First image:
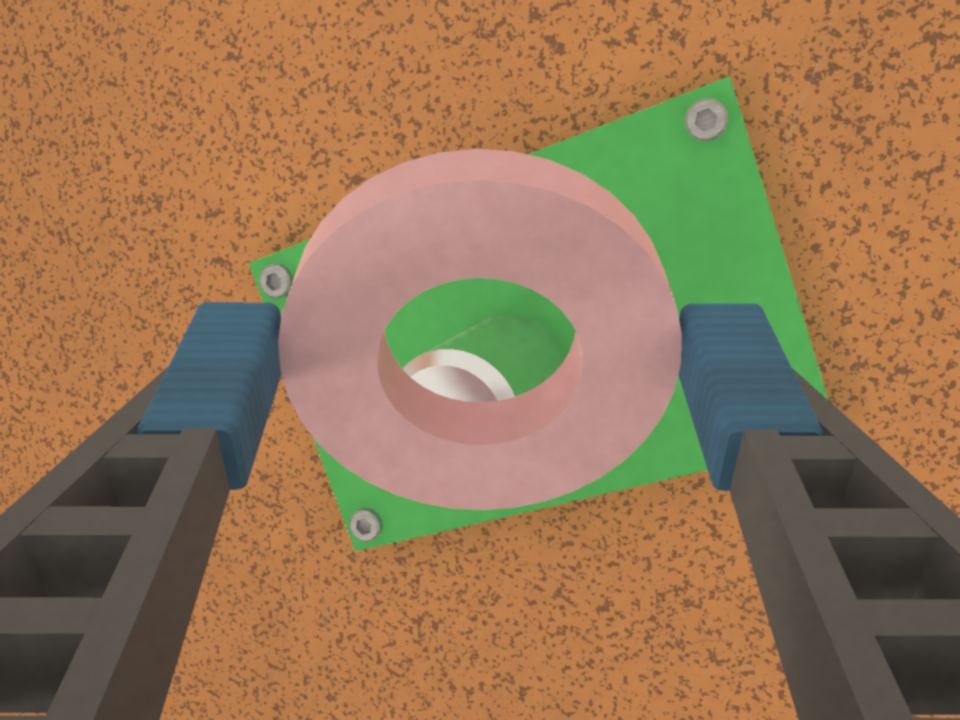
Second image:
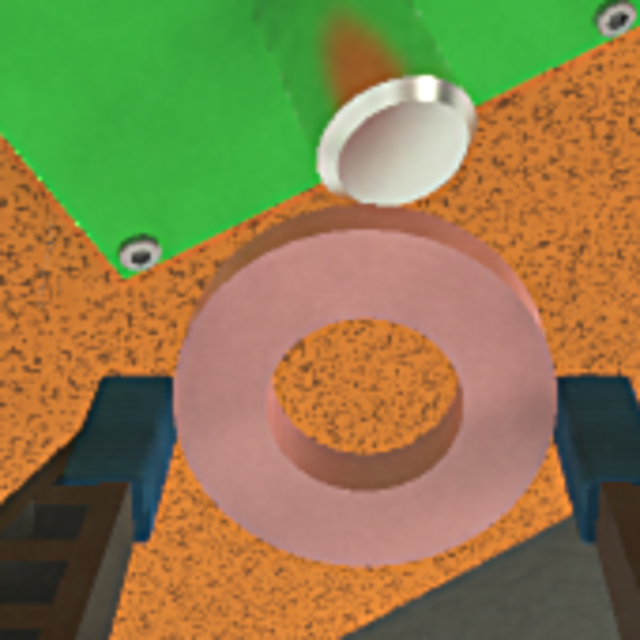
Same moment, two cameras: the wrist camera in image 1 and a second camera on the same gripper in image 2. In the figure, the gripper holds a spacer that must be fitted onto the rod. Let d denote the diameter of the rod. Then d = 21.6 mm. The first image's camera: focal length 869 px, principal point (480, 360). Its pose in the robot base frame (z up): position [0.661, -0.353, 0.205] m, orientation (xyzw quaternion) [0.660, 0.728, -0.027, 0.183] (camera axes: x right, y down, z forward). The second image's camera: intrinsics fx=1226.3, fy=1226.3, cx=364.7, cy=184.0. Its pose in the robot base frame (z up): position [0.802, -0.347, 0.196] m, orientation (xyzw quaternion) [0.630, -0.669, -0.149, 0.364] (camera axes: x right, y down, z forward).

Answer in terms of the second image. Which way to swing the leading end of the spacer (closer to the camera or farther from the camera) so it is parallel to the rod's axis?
closer

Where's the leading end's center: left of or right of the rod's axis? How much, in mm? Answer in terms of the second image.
left, 15.5 mm

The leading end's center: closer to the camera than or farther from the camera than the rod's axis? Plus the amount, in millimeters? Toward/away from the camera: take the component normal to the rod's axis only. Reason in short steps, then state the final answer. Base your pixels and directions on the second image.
The second image: leading end at (365, 372), rod at (403, 154)
The first image: leading end at (480, 326), rod at (447, 422)
Let g be the gap along the axis, d the offset away from the second image's camera, and s the offset to the right in the second image
s ≈ -15.5 mm
In the second image it looks 22.2 mm out along the axis: 0.72 g + 0.69 d + 0.05 s = 22.2
In the first image it looks -6.6 mm across the axis (down is positive): -0.91 d - 0.42 s = -6.6
Solving: g = 18.1 mm, d = 14.4 mm
Answer: farther, 14.4 mm

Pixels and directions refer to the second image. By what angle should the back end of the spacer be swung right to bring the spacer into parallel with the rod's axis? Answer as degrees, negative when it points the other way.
9

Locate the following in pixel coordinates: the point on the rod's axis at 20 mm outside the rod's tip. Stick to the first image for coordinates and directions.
(394, 465)

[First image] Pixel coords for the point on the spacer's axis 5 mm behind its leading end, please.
(480, 350)

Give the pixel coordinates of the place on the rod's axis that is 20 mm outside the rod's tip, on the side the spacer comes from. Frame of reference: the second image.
(459, 265)

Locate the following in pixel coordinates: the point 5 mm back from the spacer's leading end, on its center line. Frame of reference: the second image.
(365, 392)

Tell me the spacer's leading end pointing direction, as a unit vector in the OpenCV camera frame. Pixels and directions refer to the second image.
[0.00, -0.35, 0.94]

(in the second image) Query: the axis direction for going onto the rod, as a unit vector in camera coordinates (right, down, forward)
[-0.30, -0.66, 0.69]

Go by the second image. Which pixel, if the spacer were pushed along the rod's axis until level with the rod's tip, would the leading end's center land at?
(325, 270)

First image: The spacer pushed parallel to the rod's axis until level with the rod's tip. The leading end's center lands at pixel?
(518, 305)

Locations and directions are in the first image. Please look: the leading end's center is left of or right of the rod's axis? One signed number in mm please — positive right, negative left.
10.8

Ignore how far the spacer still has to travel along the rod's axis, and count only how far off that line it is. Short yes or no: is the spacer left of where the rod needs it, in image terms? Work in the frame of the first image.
No
